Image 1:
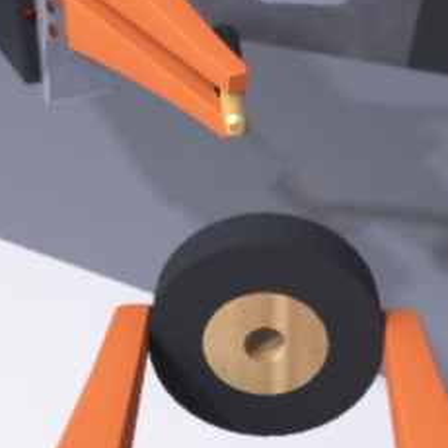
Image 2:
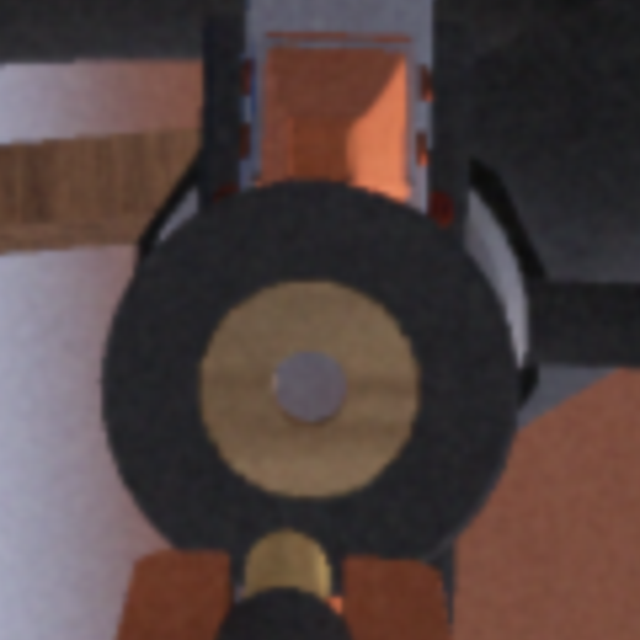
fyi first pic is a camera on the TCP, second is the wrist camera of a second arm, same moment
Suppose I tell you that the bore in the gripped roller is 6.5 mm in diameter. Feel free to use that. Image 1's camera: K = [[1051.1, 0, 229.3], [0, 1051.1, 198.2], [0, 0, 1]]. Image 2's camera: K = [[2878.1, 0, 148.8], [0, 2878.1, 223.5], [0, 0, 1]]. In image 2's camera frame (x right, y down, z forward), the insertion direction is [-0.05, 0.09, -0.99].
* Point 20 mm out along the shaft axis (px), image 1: [242, 170]
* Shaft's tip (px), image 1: [235, 127]
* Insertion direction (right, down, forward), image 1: [-0.06, -0.49, 0.87]
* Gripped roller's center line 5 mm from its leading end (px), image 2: [309, 386]
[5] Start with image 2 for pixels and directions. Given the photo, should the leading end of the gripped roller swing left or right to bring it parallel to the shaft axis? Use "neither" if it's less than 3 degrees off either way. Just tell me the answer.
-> neither
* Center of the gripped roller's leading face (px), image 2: [308, 389]
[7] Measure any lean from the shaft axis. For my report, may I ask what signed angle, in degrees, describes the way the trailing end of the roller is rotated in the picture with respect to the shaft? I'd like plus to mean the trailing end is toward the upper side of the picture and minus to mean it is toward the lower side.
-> -6°
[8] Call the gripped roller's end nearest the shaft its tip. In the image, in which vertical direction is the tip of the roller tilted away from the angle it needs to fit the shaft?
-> Up
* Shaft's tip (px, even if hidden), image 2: [286, 567]
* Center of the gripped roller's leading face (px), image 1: [266, 308]
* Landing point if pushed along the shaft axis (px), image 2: [309, 559]
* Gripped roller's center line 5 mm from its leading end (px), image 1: [265, 326]
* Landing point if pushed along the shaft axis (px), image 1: [238, 121]
